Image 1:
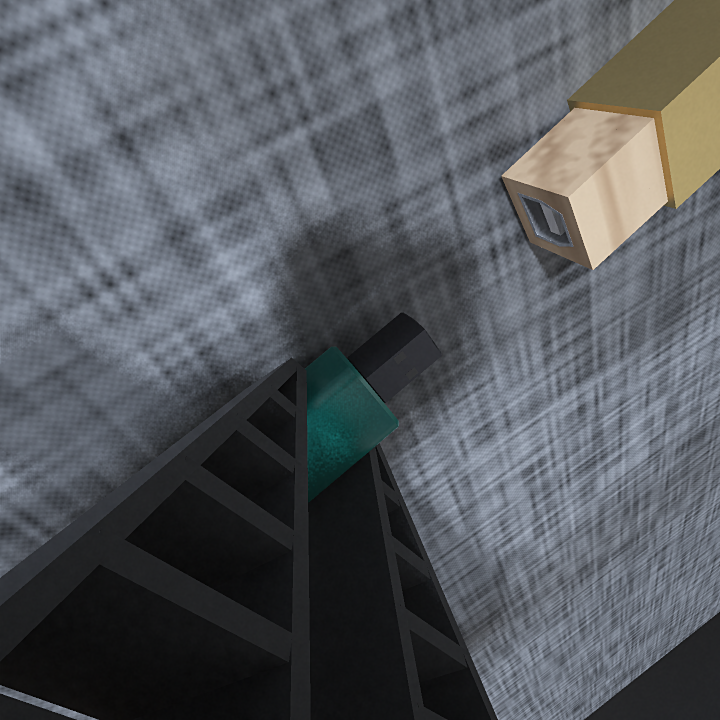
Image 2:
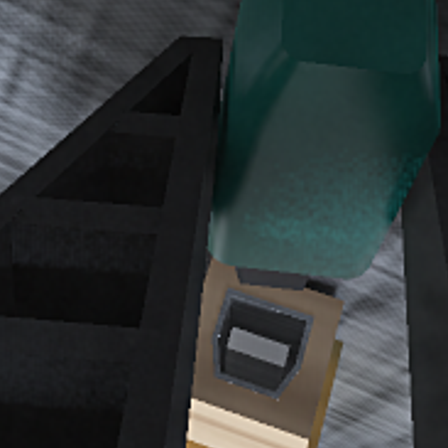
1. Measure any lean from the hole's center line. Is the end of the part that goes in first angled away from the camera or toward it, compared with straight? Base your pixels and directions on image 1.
away
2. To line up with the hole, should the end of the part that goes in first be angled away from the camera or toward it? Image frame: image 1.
toward
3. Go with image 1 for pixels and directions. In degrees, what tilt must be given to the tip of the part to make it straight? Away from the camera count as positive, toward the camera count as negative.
-3°
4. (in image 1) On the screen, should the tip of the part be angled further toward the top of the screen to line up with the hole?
Yes
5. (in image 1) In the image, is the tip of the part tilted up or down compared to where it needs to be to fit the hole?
down
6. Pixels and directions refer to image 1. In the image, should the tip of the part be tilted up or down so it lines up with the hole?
up
